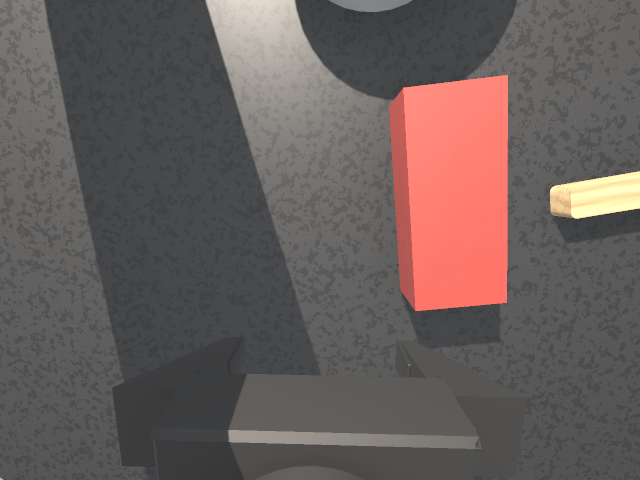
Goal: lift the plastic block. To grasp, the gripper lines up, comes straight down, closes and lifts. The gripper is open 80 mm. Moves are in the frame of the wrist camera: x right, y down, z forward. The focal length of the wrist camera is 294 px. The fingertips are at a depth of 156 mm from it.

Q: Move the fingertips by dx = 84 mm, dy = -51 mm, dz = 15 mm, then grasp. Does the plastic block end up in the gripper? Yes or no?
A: No

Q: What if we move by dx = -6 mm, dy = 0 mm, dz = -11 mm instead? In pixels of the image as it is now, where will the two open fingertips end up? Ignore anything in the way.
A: (226, 359) and (388, 362)

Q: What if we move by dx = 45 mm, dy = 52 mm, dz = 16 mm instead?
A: (328, 429) and (466, 432)

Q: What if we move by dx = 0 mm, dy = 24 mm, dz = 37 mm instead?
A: (259, 364) and (380, 367)

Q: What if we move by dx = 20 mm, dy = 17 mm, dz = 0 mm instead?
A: (283, 381) and (434, 385)

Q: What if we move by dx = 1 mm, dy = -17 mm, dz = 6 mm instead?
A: (249, 314) and (394, 317)

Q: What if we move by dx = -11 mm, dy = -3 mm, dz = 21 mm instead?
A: (234, 331) and (367, 334)

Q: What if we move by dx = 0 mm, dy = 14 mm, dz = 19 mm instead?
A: (252, 362) and (386, 365)
